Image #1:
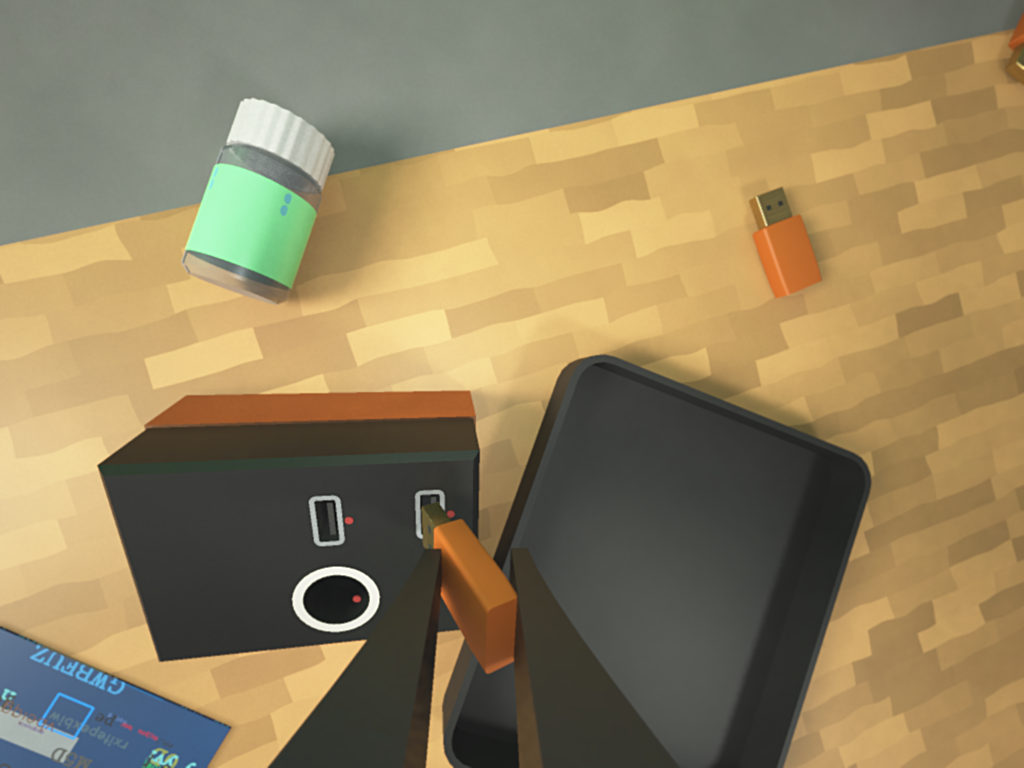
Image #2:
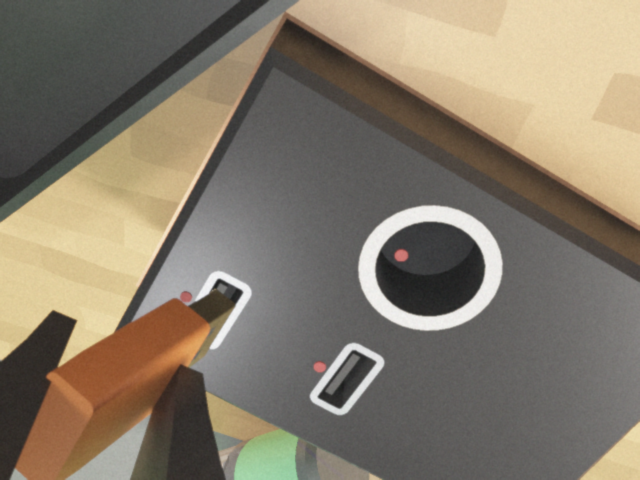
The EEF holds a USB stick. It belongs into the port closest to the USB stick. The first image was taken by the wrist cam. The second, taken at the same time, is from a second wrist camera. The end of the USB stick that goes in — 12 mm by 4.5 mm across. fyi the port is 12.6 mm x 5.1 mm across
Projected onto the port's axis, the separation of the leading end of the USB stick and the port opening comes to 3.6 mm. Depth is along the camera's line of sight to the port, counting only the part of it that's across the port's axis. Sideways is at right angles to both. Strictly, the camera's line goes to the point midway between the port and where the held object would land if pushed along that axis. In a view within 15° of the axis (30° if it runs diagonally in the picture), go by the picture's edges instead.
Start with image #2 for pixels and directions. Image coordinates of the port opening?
x=214, y=311
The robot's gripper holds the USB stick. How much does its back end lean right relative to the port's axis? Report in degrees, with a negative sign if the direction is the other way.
-20
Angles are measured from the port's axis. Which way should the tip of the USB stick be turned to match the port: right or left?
Left
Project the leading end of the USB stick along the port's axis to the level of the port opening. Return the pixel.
x=214, y=310
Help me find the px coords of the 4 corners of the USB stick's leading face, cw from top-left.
x=216, y=287, x=237, y=304, x=204, y=356, x=184, y=339
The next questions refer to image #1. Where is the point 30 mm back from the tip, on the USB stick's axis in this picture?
x=482, y=605
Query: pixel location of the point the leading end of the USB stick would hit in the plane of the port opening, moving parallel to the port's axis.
x=430, y=514
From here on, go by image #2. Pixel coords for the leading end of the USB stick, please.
x=210, y=322
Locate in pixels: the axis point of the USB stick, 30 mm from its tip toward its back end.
x=93, y=403
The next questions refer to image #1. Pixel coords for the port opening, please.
x=430, y=514
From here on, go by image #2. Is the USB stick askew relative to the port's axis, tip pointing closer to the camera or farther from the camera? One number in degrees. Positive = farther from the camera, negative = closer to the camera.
+4
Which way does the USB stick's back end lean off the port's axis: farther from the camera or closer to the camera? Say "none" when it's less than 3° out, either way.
Closer
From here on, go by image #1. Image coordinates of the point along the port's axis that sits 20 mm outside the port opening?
x=430, y=567
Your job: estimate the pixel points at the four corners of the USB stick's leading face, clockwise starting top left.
x=421, y=505, x=438, y=501, x=438, y=539, x=422, y=545
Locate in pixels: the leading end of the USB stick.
x=430, y=523
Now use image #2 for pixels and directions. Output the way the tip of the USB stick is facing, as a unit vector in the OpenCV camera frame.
[0.38, -0.25, 0.89]
